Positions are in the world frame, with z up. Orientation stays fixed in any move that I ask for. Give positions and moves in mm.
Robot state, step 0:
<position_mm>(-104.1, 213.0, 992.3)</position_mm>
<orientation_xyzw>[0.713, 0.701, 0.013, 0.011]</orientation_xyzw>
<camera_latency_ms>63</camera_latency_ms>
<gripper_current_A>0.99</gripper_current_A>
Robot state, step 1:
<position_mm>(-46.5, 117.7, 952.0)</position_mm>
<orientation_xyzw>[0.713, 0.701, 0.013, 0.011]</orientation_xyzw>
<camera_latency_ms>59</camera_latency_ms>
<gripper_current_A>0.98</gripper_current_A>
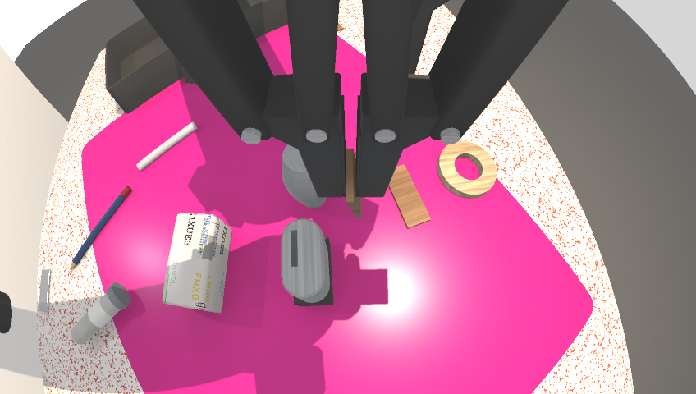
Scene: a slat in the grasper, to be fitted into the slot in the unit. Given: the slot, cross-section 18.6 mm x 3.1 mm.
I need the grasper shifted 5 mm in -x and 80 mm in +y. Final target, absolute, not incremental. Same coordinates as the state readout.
(-51.5, 197.7, 952.0)
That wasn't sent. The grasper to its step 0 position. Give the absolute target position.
(-104.1, 213.0, 992.3)
